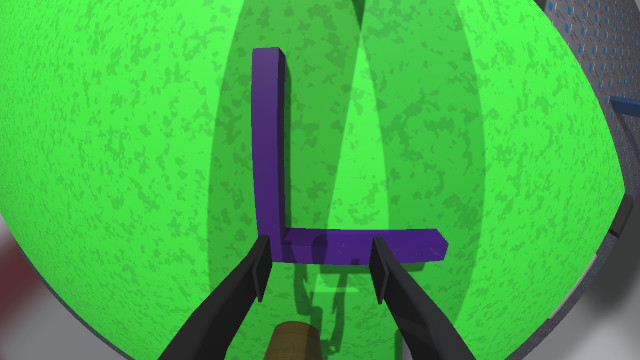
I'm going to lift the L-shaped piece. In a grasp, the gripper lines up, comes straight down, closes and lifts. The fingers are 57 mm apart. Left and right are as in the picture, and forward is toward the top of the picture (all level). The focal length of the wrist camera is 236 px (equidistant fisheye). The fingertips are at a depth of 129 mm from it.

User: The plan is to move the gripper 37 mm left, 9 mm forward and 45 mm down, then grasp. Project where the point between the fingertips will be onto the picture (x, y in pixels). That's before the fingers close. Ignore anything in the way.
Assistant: [270, 204]

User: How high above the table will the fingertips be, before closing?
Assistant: 14 mm

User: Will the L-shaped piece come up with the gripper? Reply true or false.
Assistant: true

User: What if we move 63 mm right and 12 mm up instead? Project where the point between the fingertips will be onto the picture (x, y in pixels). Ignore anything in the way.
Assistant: [432, 259]

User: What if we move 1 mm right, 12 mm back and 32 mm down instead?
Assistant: [323, 239]
